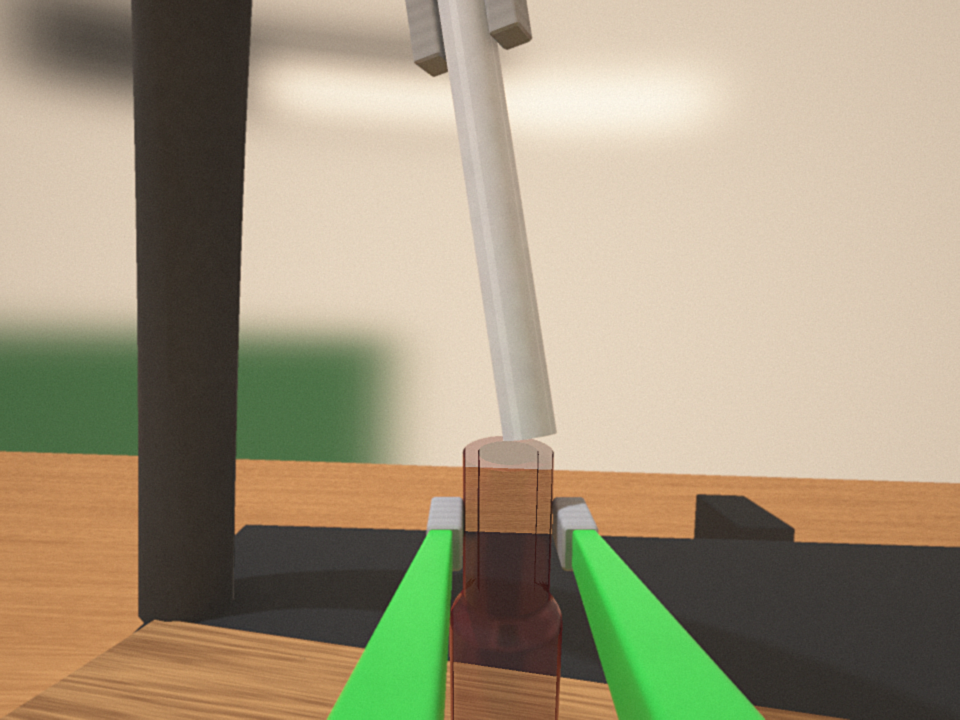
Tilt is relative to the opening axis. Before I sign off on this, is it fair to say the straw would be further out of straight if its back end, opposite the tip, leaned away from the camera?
Yes
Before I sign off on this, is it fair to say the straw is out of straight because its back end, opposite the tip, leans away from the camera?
Yes
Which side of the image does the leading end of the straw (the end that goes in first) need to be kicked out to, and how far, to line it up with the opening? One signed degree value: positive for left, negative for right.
10°
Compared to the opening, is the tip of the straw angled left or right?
Right.
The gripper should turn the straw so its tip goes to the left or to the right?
So the tip goes to the left.
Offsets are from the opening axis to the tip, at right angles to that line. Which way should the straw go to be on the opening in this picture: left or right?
left
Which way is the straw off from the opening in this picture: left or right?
right
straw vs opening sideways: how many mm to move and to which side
4.3 mm, left
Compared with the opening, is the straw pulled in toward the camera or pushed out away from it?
Pushed out
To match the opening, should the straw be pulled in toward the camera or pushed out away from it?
Pulled in
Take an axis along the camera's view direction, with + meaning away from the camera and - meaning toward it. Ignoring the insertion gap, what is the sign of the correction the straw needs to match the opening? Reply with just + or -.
-
